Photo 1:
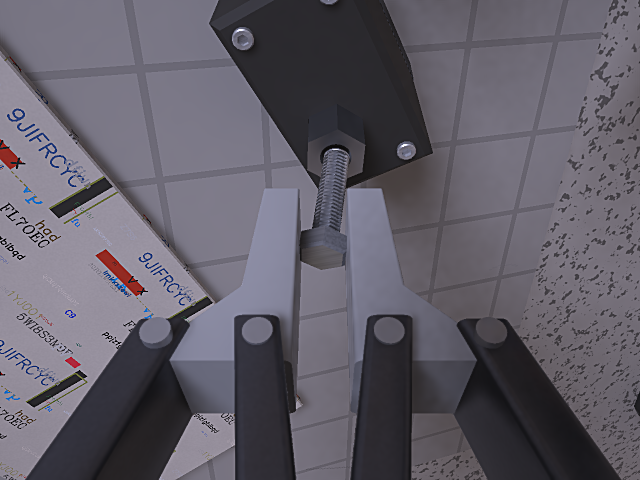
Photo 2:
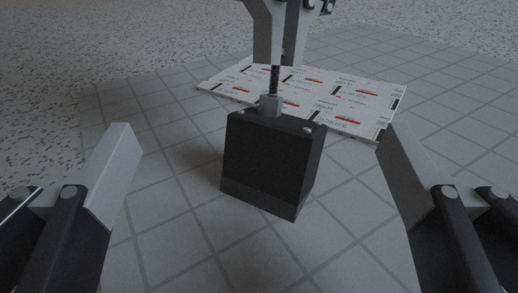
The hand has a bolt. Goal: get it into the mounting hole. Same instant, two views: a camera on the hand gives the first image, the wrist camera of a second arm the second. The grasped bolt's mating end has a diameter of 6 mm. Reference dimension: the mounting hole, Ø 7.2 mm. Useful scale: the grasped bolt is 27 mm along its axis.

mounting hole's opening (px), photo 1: x=335, y=157
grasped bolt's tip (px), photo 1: x=336, y=156
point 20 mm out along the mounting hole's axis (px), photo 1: x=337, y=214
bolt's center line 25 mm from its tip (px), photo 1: x=323, y=248
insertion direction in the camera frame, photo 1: [0.00, -0.68, 0.74]
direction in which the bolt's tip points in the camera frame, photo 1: [0.12, -0.82, 0.56]
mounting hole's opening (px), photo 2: x=271, y=96
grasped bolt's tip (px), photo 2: x=272, y=95
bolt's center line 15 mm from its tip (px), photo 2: x=275, y=70
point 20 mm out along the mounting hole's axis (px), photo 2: x=277, y=62
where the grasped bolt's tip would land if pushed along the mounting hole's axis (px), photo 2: x=272, y=96
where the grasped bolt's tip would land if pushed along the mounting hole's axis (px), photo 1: x=336, y=154
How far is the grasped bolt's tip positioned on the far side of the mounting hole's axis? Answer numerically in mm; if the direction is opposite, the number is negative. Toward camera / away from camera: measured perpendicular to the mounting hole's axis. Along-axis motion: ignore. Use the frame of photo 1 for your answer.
-1
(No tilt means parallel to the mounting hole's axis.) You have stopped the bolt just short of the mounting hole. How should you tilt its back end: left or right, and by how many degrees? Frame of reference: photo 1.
Right, 8°
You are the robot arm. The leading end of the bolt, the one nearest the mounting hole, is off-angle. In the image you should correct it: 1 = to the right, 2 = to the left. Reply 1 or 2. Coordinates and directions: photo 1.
2
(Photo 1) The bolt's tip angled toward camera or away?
toward
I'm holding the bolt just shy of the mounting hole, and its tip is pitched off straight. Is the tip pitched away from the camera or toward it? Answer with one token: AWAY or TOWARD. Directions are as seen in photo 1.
TOWARD
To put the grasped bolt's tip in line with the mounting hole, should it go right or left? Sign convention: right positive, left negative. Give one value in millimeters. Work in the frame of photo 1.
0
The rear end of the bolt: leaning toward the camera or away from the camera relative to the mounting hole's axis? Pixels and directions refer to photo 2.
away
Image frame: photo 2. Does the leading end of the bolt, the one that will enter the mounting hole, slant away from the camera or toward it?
toward
